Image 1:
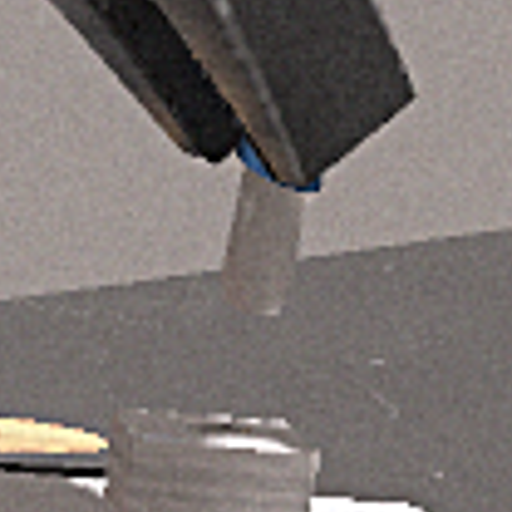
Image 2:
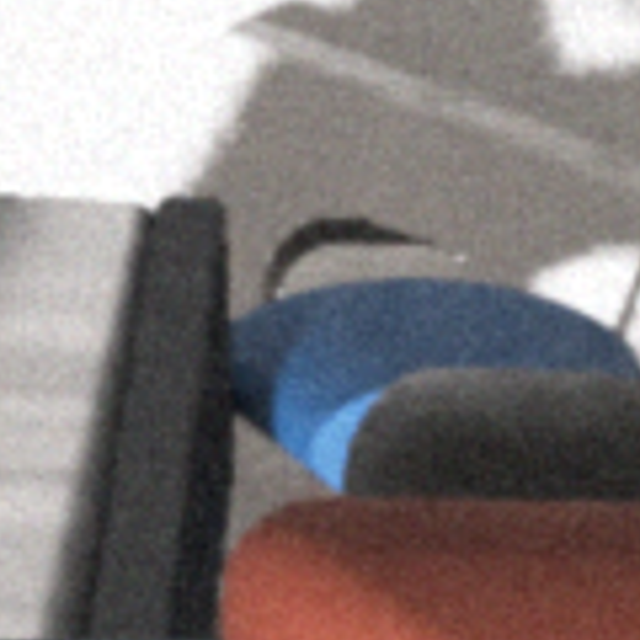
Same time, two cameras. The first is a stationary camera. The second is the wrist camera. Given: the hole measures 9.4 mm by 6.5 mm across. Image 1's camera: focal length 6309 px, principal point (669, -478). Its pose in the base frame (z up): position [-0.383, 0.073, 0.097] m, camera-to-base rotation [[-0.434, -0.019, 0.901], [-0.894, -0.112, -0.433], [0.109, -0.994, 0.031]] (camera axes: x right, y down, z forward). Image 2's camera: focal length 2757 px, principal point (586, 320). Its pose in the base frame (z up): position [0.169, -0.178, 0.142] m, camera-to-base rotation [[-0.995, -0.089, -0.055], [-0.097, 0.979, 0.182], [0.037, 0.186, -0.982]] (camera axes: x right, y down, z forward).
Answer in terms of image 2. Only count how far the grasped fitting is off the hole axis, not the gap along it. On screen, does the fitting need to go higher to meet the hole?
No
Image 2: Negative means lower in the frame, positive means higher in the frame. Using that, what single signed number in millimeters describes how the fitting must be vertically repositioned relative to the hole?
-2 mm
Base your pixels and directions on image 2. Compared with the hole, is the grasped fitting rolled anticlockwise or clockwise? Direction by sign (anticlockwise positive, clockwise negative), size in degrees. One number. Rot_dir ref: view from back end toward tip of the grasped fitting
16.4
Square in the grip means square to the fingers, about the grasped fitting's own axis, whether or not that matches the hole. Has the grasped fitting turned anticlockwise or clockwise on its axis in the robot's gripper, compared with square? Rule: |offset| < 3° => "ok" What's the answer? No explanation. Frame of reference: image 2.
ok
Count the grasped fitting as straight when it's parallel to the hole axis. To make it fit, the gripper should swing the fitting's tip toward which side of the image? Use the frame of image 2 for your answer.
Right
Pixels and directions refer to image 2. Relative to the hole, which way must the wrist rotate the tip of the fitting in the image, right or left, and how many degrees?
Right, 9.6 degrees
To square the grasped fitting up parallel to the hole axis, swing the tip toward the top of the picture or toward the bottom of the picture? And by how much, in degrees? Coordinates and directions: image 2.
0.8° up
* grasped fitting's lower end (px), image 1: (250, 305)
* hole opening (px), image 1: (214, 428)
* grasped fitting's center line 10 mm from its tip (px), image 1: (271, 204)
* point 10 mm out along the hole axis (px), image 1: (226, 322)
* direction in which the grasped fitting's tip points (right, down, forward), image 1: [-0.21, 0.97, 0.10]
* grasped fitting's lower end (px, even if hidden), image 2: (376, 306)
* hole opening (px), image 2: (371, 302)
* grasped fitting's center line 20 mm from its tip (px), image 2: (459, 410)
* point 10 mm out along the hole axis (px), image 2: (361, 348)
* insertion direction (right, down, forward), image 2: [-0.04, -0.19, 0.98]
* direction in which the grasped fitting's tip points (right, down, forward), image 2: [-0.20, -0.17, 0.96]
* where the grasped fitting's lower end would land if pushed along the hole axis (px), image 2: (386, 256)
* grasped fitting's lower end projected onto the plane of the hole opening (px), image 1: (236, 429)
